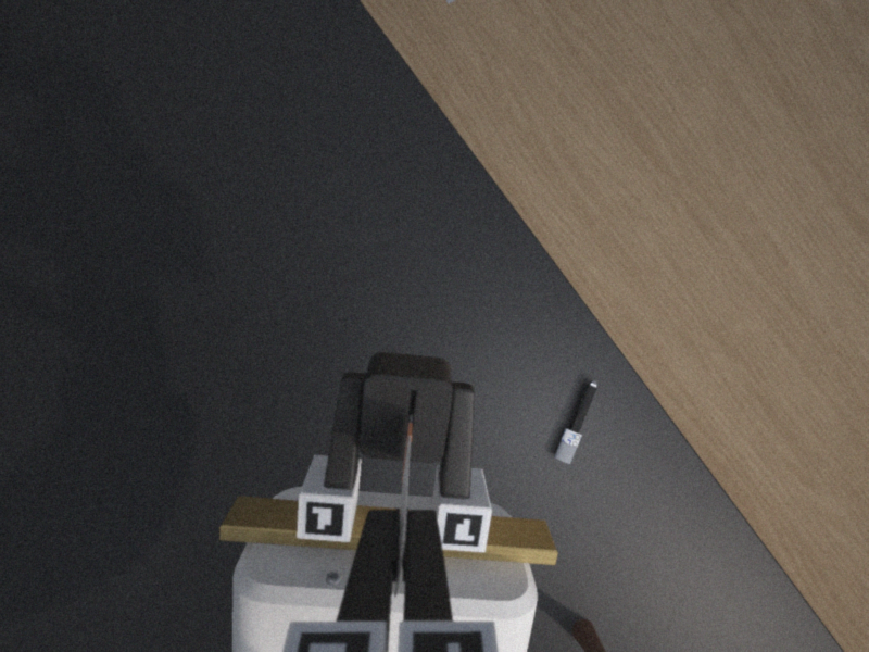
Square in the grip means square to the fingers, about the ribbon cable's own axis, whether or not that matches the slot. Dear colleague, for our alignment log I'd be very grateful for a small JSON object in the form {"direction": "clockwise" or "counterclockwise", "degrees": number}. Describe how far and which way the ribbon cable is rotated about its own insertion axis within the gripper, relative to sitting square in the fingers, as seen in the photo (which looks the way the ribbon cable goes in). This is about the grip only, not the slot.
{"direction": "clockwise", "degrees": 6.8}
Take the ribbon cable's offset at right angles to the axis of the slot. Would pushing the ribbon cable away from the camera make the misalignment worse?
Yes
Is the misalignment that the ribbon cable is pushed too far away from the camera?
Yes
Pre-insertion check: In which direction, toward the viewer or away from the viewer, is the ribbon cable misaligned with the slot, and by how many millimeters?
Away from the viewer, 6 mm
